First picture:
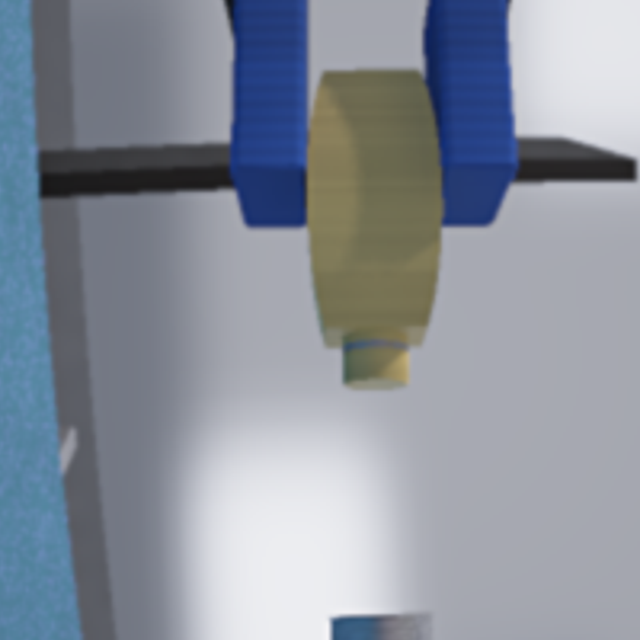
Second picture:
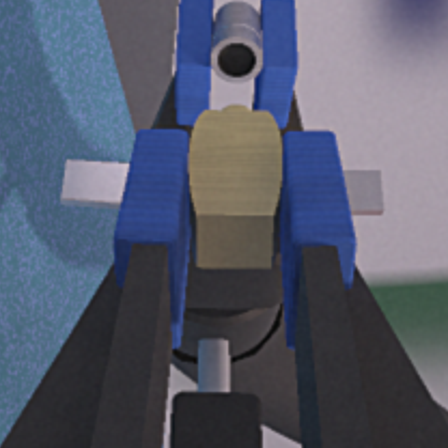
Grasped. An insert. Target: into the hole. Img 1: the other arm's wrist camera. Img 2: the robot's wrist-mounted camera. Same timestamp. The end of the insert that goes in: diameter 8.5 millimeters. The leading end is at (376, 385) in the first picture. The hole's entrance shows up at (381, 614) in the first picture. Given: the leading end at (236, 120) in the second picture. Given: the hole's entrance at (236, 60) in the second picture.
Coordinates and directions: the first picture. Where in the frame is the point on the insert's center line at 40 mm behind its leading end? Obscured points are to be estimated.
(370, 94)
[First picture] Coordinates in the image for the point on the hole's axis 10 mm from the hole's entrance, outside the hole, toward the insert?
(379, 534)
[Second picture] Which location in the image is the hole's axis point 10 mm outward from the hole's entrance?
(236, 79)
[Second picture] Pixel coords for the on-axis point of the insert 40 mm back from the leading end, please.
(234, 239)
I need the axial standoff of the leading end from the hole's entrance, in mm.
28.8 mm
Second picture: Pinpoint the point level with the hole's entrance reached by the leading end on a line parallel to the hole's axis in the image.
(236, 60)
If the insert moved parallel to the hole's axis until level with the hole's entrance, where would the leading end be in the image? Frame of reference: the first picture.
(381, 614)
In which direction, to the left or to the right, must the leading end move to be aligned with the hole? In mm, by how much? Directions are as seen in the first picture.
0.0 mm
